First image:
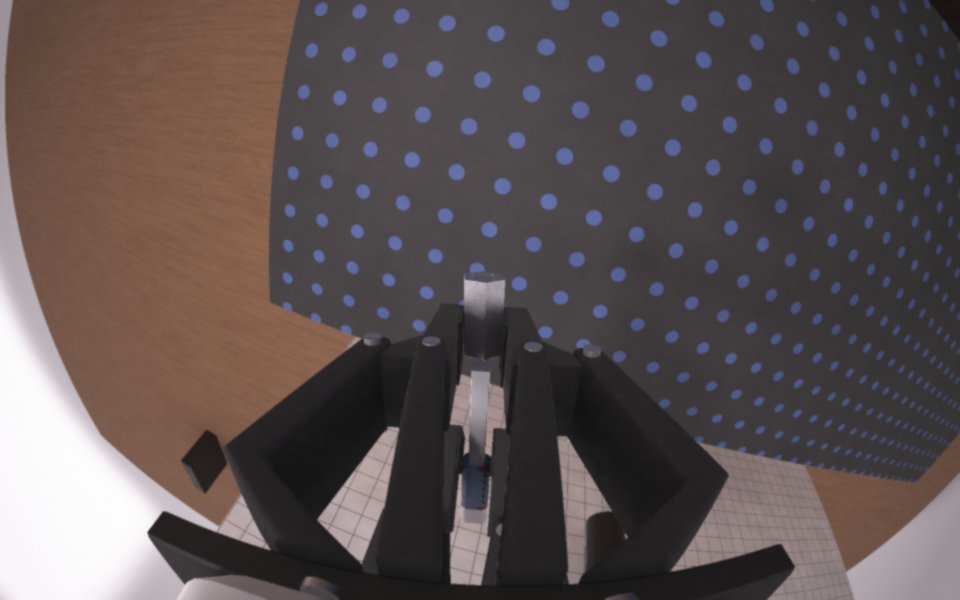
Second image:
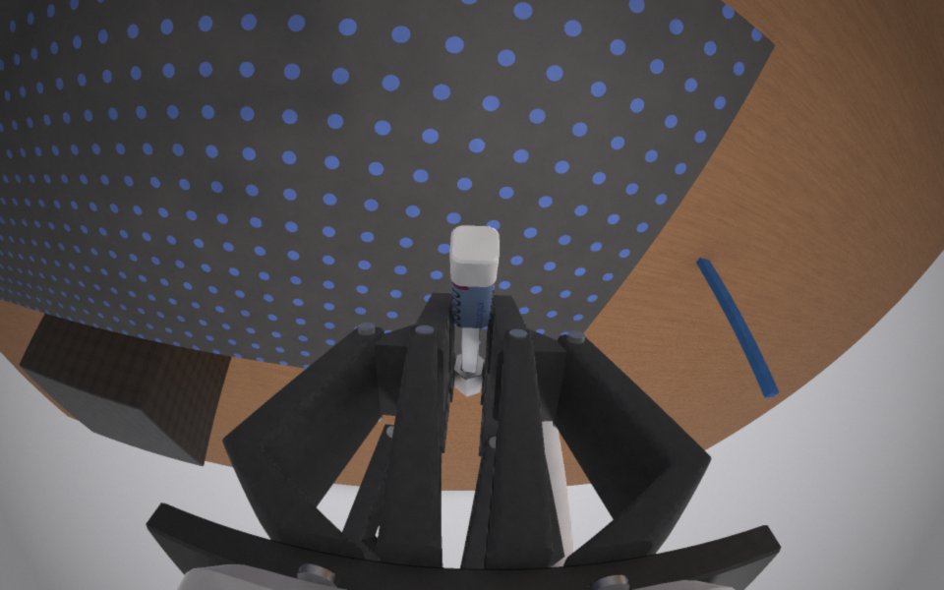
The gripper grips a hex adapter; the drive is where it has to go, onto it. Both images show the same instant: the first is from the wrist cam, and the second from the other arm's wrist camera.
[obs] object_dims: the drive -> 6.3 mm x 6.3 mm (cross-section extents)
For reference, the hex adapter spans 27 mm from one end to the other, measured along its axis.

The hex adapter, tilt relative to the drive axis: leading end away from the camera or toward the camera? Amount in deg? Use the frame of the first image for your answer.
0 degrees

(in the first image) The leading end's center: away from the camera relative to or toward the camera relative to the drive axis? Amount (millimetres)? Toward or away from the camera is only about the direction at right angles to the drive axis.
away, 1.2 mm

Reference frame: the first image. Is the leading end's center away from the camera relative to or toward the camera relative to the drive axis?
away

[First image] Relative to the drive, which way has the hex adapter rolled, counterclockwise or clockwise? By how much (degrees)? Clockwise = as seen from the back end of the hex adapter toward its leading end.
counterclockwise, 8 degrees

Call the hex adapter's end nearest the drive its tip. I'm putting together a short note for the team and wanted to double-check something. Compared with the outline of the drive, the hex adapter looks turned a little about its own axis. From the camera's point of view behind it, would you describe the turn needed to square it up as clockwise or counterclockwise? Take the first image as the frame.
Clockwise

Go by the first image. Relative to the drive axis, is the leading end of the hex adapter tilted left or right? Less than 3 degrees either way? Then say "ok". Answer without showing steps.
ok
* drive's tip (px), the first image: (481, 367)
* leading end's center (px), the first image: (482, 351)
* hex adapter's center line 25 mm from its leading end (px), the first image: (484, 281)
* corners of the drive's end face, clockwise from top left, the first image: (472, 362), (490, 363), (489, 372), (471, 370)
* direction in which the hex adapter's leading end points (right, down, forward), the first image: [-0.02, 0.95, 0.32]
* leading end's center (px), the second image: (469, 364)
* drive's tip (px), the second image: (469, 362)
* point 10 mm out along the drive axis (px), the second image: (469, 370)
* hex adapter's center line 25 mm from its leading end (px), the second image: (469, 382)
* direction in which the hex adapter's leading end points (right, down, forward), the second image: [0.00, -0.52, -0.85]
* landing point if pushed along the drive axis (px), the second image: (469, 359)
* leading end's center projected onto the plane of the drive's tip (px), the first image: (481, 365)
